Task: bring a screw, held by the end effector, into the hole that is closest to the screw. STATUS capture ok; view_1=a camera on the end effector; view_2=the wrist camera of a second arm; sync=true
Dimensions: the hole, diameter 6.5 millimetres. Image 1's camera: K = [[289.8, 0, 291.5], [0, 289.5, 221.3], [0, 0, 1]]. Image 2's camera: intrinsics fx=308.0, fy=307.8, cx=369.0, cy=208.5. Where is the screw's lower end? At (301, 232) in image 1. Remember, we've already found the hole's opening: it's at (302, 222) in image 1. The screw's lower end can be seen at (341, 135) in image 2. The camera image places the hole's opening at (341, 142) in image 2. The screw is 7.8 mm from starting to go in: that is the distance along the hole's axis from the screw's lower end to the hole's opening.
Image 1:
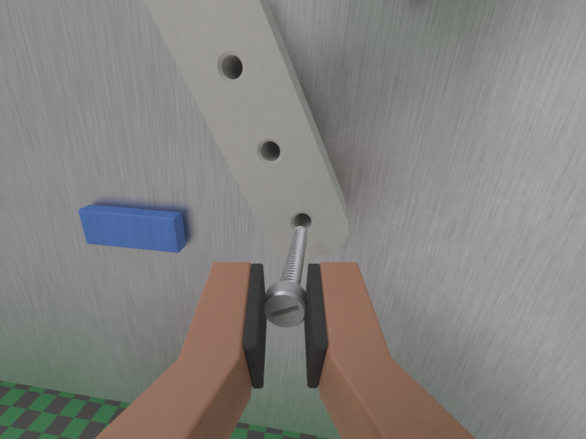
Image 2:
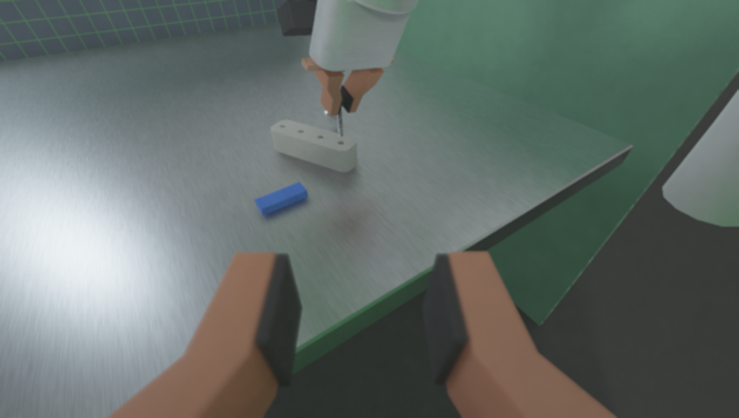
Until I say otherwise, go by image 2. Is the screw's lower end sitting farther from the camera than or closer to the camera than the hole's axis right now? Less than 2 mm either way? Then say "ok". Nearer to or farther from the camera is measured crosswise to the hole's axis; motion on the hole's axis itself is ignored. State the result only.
ok
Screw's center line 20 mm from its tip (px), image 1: (294, 264)
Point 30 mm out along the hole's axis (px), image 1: (292, 268)
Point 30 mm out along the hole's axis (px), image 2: (339, 116)
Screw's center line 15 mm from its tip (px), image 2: (340, 122)
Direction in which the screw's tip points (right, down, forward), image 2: [0.01, 0.73, 0.68]
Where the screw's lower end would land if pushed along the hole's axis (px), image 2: (341, 142)
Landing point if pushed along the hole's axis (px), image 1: (303, 223)
